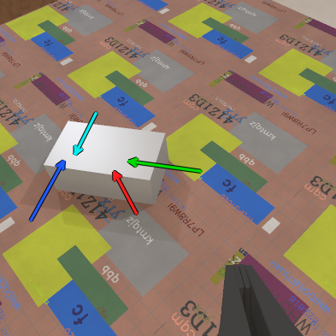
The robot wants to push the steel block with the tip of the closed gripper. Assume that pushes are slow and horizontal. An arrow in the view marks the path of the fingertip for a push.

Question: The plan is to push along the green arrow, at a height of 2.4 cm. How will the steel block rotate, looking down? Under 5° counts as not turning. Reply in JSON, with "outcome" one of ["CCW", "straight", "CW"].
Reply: {"outcome": "straight"}
